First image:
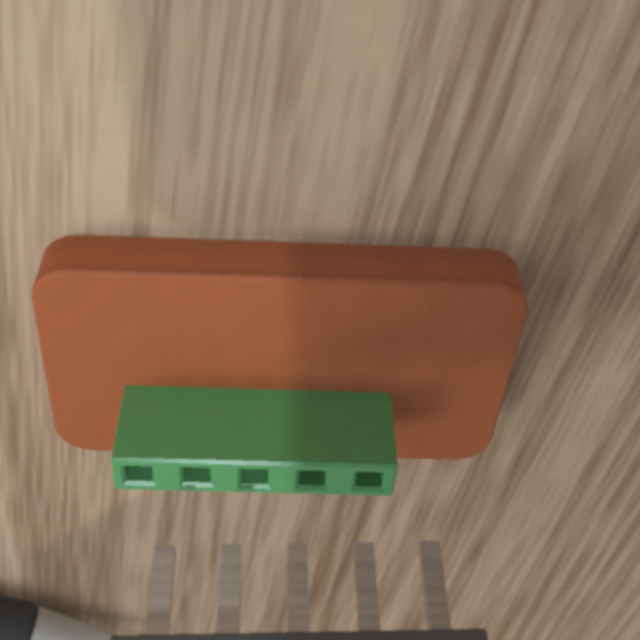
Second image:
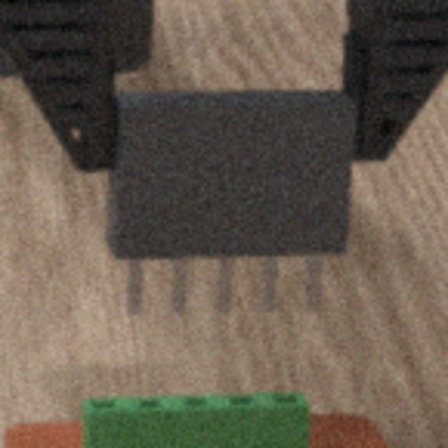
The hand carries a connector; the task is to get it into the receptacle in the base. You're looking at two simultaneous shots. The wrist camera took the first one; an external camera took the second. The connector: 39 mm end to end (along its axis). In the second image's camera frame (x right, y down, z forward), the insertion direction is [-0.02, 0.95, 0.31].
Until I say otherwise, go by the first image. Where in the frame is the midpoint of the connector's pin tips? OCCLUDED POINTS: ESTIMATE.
(297, 547)

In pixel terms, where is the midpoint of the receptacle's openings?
(254, 479)

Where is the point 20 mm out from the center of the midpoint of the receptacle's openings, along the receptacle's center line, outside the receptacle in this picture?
(248, 628)

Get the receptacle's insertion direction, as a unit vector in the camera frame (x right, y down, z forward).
[0.00, -0.59, 0.81]

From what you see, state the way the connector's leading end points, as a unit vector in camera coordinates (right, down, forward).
[-0.02, -0.63, 0.77]

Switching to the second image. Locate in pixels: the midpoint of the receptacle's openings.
(196, 401)

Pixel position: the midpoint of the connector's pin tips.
(222, 310)

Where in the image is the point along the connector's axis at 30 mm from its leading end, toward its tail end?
(231, 146)

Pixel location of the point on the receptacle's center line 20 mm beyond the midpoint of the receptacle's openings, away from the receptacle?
(198, 291)

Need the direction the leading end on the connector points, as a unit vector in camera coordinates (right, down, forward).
[-0.05, 0.93, 0.35]

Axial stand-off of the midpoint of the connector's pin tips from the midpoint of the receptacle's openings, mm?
14 mm

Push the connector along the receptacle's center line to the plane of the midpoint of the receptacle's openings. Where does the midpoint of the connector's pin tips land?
(220, 386)

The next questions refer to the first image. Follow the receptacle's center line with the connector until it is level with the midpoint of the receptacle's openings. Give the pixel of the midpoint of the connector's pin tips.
(297, 447)

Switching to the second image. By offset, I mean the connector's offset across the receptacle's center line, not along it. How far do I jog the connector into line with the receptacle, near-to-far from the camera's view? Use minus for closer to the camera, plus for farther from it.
-9 mm

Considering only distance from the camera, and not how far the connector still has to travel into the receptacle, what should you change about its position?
Move it closer to the camera

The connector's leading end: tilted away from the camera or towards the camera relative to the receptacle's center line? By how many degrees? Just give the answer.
away, 3°

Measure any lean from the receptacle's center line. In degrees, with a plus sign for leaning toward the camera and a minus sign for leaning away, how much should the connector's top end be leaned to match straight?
-3°

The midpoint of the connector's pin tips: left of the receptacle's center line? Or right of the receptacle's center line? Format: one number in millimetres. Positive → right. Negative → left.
4

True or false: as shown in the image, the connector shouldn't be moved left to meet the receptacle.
False

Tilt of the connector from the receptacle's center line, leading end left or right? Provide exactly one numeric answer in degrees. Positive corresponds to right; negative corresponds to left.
-1

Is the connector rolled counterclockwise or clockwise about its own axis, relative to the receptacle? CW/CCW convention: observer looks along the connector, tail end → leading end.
counterclockwise

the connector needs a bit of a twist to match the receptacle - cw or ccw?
cw
